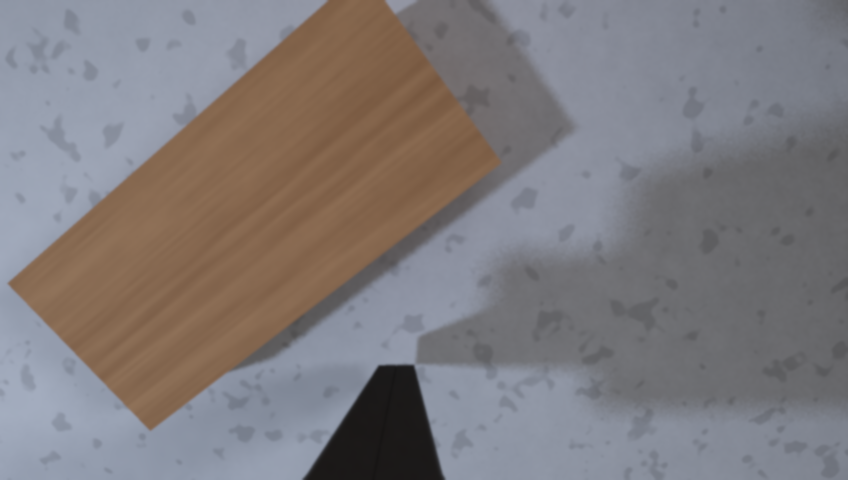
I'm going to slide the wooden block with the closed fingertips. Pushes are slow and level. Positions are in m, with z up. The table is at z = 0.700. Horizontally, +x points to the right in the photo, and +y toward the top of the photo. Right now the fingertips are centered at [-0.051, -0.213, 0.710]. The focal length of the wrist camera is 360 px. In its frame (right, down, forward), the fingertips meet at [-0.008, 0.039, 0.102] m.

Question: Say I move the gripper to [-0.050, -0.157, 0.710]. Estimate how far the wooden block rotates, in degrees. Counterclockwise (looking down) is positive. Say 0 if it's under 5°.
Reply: 19
